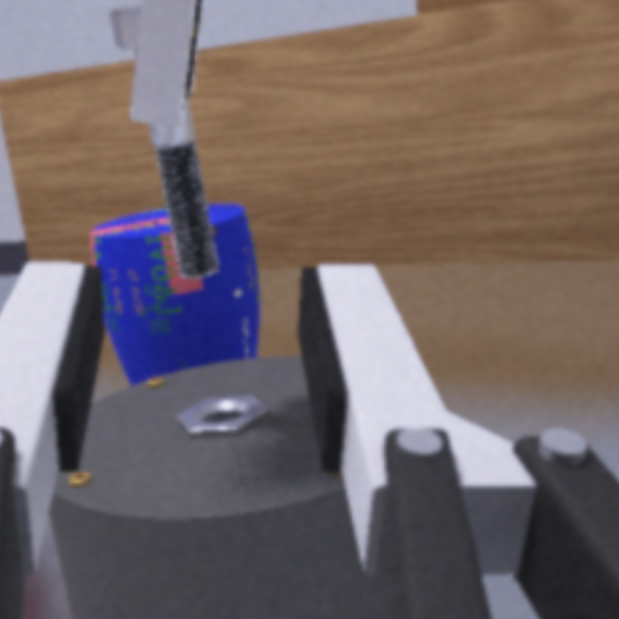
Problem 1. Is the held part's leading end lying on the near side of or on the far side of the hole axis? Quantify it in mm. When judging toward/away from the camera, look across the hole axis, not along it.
Can't tell exactly from this view: probably between 9.0 mm to the near side and 1.0 mm to the far side. A closer look or another angle would help.
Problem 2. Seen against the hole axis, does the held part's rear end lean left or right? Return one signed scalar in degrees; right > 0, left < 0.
-2
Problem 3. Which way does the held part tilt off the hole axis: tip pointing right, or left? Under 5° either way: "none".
none
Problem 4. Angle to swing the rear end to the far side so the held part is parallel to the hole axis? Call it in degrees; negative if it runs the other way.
10
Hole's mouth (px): (222, 411)
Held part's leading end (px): (199, 270)
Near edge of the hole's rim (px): (223, 419)
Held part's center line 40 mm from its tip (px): (173, 135)
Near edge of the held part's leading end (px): (200, 278)
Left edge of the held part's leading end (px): (179, 274)
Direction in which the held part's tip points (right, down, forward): [0.16, 0.89, 0.43]
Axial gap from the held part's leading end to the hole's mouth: 45.8 mm
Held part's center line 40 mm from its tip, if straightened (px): (176, 131)
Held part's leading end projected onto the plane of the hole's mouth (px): (222, 417)
